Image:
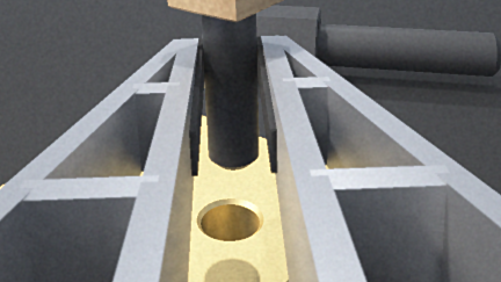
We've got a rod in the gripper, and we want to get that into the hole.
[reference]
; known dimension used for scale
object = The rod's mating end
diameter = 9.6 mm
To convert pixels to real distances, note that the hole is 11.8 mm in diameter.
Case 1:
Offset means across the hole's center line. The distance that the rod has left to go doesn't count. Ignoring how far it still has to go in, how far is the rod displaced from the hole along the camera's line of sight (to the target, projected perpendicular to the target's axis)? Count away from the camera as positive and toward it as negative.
-3.3 mm
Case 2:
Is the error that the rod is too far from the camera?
No
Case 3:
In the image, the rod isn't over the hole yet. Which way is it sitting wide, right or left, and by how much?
Right, 0.9 mm
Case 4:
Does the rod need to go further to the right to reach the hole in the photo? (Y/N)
N
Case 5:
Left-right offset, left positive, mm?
-0.9 mm
